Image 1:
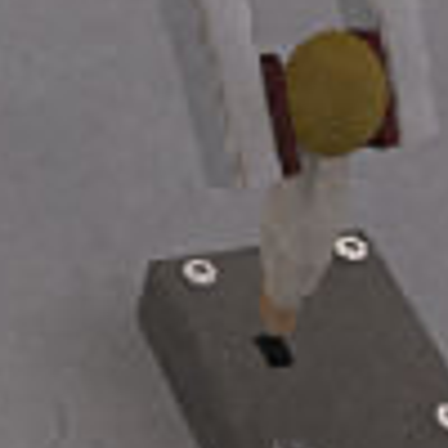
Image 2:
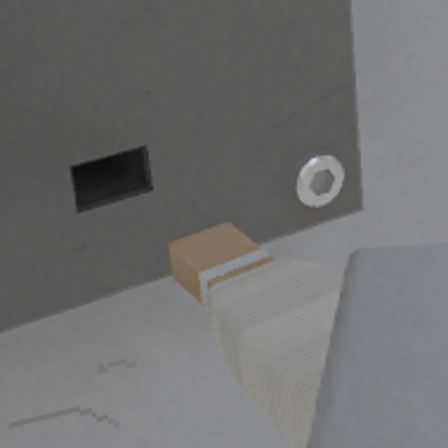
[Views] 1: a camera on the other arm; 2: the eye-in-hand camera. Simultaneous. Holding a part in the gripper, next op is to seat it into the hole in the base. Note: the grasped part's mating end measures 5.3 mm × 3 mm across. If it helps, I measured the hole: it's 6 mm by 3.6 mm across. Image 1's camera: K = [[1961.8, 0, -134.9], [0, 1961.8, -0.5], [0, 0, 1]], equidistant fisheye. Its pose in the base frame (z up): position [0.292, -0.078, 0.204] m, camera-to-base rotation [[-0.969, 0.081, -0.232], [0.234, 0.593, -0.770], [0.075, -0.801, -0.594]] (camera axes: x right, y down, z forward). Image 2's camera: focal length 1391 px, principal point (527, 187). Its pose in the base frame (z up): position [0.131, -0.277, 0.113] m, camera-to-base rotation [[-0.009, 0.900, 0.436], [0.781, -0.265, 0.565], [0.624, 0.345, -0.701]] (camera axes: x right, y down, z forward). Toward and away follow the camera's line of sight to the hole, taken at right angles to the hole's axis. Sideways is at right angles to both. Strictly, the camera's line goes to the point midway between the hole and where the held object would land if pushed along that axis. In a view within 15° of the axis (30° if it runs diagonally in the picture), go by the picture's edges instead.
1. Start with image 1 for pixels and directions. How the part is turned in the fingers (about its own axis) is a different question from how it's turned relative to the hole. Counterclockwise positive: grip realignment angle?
+5°
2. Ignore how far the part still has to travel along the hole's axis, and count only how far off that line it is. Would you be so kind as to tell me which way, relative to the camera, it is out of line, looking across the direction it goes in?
Toward the camera
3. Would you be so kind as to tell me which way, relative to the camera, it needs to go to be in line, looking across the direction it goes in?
Away from the camera
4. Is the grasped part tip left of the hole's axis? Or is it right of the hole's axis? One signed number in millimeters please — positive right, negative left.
-1.2
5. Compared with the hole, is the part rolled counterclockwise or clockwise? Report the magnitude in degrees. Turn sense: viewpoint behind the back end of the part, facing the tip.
Counterclockwise, 2 deg
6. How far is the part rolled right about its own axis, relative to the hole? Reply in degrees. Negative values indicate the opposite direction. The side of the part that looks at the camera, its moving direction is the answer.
2
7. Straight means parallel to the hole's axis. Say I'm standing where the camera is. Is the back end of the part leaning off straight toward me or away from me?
Toward
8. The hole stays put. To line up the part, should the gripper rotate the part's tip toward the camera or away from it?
Rotate the tip 2° toward the camera.
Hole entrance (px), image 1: (274, 350)
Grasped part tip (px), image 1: (274, 322)
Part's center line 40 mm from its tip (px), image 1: (332, 95)
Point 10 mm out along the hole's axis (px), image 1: (290, 299)
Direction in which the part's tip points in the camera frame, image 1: [-0.04, 0.79, 0.61]
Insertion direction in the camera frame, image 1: [-0.08, 0.80, 0.59]
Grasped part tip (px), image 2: (198, 247)
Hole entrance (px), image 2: (112, 178)
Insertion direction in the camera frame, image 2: [-0.62, -0.35, 0.70]
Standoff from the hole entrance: 9.0 mm
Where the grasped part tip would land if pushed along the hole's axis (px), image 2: (148, 206)
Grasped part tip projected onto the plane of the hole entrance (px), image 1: (260, 368)
